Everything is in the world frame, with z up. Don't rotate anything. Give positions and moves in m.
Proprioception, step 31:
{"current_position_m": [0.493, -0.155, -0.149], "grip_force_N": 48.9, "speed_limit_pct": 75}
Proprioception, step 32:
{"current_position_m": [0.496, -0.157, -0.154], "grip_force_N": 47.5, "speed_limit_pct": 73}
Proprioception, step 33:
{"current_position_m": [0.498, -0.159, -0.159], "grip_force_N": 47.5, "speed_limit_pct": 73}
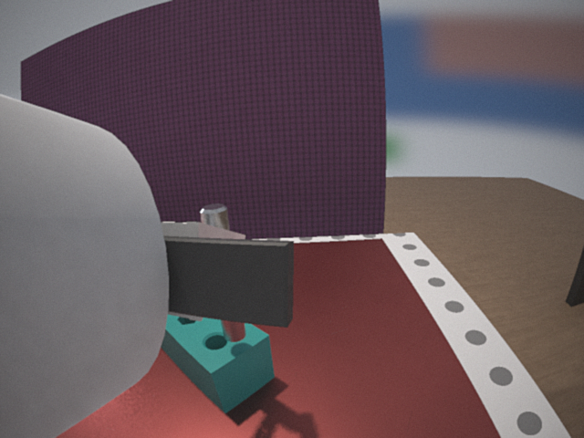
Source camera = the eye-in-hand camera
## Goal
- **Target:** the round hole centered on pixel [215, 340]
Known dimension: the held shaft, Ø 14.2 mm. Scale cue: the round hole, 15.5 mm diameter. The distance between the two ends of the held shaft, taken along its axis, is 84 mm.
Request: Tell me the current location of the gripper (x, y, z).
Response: [0.498, -0.159, -0.159]

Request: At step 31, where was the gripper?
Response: [0.493, -0.155, -0.149]

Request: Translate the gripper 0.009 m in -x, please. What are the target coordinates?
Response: [0.489, -0.159, -0.159]
